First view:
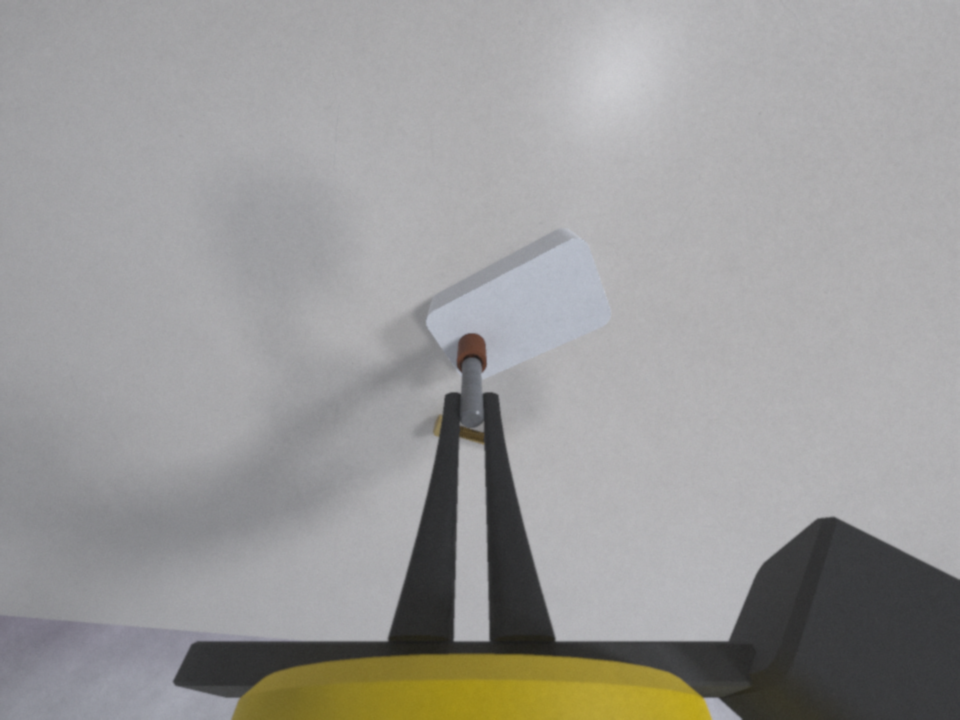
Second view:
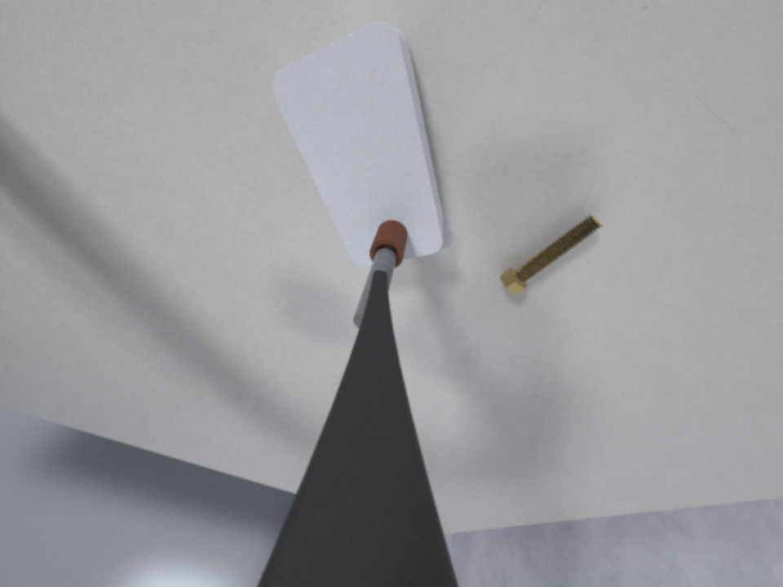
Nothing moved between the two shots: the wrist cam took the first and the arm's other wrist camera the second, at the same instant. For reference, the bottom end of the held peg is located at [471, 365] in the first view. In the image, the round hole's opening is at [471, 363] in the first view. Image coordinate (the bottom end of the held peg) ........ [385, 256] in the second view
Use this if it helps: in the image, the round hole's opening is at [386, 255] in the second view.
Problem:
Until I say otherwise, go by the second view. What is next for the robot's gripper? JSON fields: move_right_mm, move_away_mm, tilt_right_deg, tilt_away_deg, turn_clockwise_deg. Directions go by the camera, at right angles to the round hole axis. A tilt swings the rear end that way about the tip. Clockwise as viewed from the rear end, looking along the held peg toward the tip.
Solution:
{"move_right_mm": 0.0, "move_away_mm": -0.1, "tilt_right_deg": 0, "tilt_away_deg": 0, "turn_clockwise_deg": 0}

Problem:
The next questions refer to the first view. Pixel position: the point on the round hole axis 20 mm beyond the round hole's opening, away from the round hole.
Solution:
[471, 391]

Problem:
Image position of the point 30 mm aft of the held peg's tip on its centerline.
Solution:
[471, 411]

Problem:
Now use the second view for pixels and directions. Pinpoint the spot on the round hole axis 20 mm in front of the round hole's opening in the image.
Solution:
[376, 288]

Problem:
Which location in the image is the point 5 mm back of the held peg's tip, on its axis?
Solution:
[383, 264]

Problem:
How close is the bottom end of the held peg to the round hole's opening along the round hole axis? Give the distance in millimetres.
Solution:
1 mm

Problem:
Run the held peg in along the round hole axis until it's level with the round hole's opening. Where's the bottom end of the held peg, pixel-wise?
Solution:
[386, 255]

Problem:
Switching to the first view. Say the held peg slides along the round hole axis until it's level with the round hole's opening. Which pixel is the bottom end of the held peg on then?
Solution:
[471, 363]
